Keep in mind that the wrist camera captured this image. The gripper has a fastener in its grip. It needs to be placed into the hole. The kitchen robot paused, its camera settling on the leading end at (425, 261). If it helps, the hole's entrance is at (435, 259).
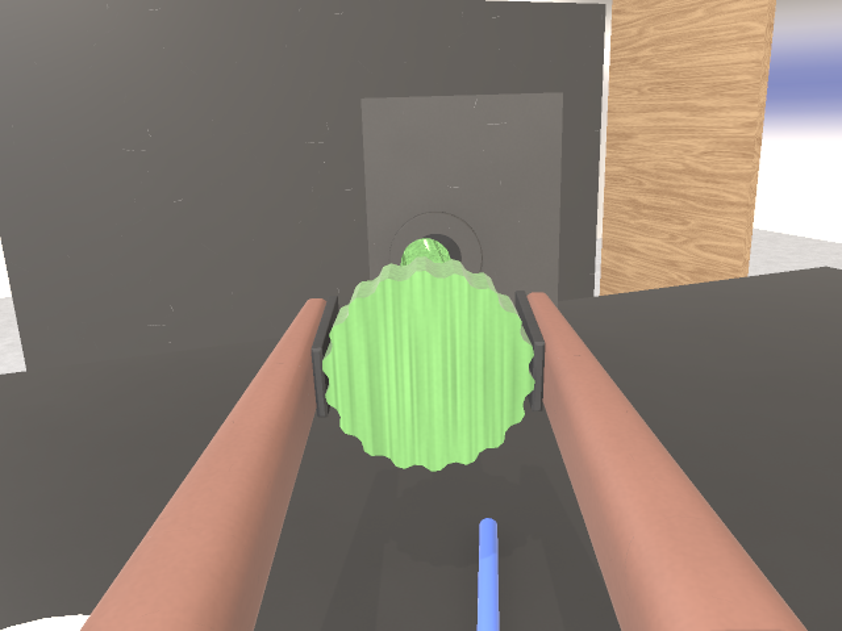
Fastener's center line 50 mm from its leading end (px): (426, 301)
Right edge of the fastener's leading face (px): (448, 261)
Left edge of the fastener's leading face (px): (403, 262)
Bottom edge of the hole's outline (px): (435, 284)
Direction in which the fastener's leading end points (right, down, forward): [0.00, -0.28, 0.96]
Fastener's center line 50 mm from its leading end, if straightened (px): (426, 301)
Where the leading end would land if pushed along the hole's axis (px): (425, 256)
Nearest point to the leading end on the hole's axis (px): (436, 265)
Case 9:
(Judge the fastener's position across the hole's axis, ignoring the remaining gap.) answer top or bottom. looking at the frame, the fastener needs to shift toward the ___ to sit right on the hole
bottom
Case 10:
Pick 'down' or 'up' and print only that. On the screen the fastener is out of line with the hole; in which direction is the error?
up
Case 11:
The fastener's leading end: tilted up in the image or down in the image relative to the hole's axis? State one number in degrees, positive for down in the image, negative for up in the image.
0.0
